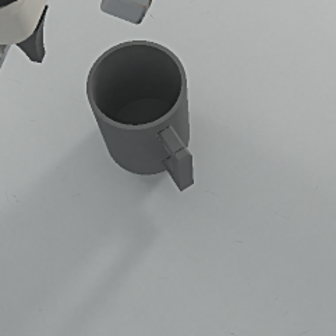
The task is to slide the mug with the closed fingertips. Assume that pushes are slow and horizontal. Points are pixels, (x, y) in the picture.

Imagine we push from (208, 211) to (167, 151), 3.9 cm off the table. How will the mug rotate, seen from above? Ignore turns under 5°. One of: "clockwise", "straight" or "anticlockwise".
straight
